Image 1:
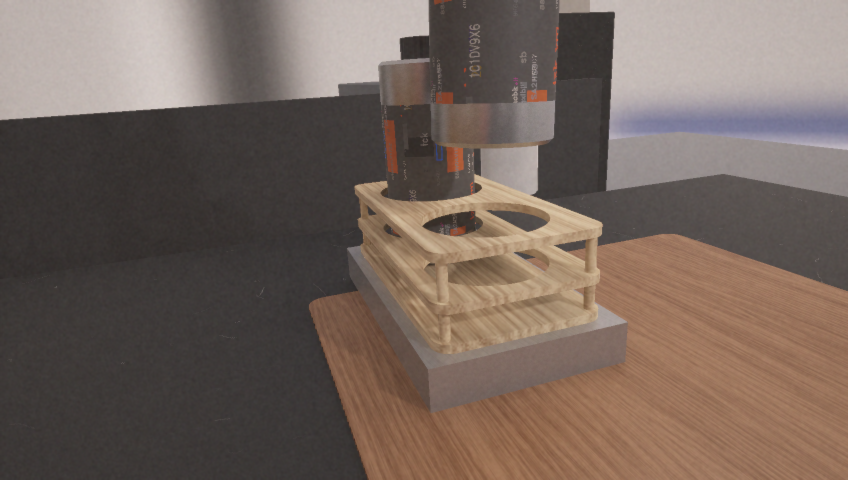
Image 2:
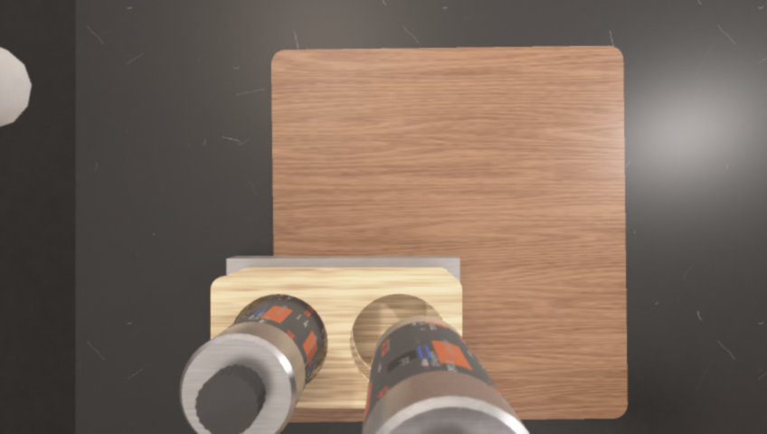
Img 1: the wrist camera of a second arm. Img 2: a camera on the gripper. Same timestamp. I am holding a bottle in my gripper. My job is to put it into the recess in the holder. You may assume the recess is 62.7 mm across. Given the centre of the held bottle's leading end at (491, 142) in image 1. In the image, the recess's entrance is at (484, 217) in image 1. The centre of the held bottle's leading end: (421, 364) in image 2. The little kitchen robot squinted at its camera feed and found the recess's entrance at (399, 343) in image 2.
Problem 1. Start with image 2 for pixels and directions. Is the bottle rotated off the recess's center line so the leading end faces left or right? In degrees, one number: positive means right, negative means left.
0.4

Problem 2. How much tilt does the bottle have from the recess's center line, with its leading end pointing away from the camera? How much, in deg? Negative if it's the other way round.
2.4

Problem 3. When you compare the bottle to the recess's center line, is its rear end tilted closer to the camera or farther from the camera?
closer

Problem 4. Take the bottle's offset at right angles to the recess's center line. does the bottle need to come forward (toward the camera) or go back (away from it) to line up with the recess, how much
forward, 2 mm

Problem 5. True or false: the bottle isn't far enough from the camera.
False
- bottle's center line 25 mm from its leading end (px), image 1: (492, 83)
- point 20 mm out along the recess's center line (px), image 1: (483, 177)
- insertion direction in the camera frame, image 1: [0.06, 0.95, 0.30]
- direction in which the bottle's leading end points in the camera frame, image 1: [0.03, 0.96, 0.28]
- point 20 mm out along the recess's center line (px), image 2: (400, 353)
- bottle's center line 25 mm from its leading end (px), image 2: (425, 380)
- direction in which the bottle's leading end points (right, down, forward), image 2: [0.01, 0.04, 1.00]
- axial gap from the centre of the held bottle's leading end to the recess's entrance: 38 mm
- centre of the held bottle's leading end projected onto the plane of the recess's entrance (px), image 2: (415, 343)
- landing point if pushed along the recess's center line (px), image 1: (493, 223)
